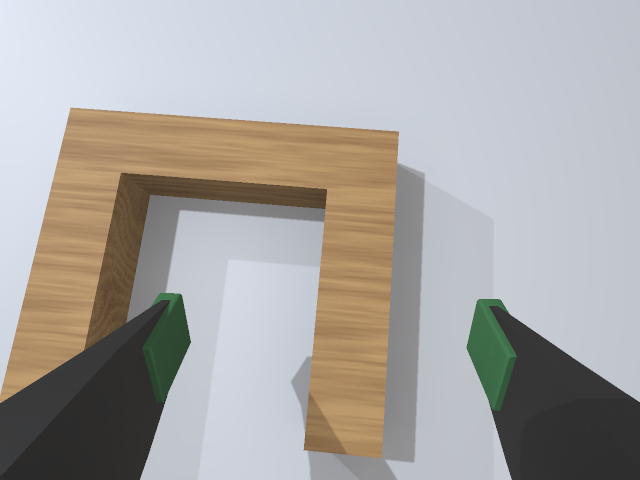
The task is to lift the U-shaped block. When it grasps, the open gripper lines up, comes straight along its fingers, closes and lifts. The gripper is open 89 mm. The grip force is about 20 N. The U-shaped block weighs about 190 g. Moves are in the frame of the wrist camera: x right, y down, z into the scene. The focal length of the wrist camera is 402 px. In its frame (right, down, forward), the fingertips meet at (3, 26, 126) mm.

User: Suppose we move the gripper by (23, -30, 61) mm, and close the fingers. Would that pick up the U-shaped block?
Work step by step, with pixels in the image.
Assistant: Open fingertips: (278, 229) and (470, 232)
Their height above the table: 14 mm
Way in: clear.
The fingers overlap it by 29 mm from their tips.
Width at the pads: 31 mm
Once gripped, the pads press on it head-on.
Weight: about 190 g
Center of mass: (224, 241)
The pads can hold that.
Answer: Yes

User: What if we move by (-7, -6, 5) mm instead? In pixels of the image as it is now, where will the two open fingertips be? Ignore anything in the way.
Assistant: (170, 297) and (442, 302)

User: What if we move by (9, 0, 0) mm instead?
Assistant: (214, 318) and (498, 324)
